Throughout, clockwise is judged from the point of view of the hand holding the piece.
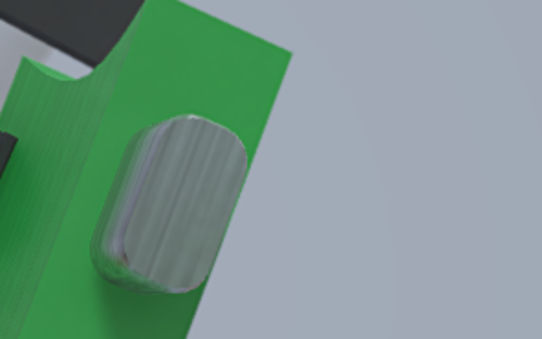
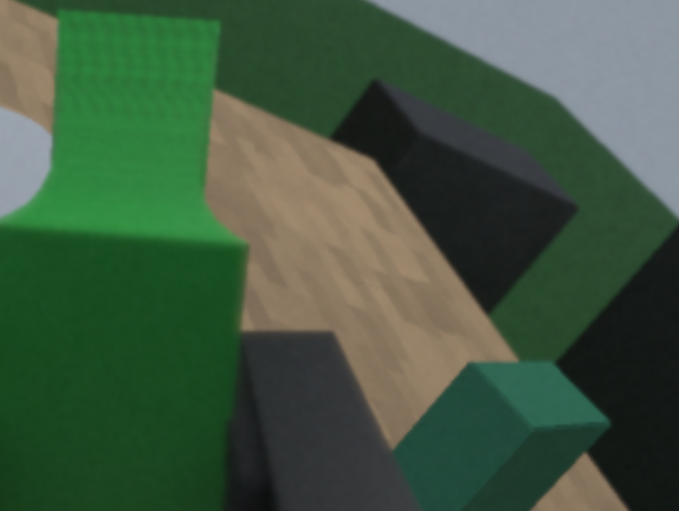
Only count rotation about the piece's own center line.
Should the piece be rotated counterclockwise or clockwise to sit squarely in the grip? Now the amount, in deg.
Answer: 3.6° counterclockwise

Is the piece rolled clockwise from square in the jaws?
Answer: Yes
